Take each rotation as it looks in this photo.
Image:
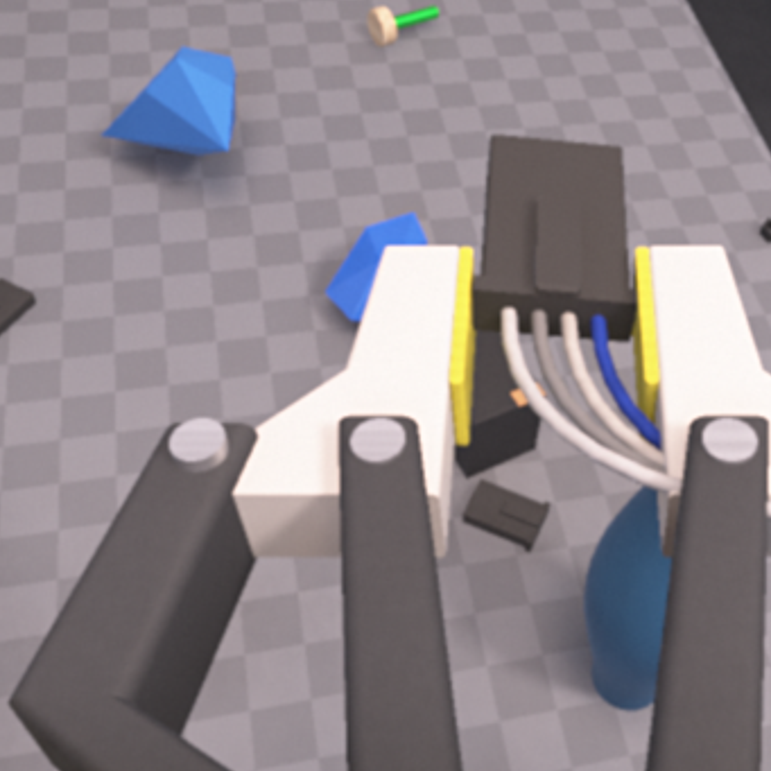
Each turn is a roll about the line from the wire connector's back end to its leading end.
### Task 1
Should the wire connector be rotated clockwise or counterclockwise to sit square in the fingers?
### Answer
counterclockwise
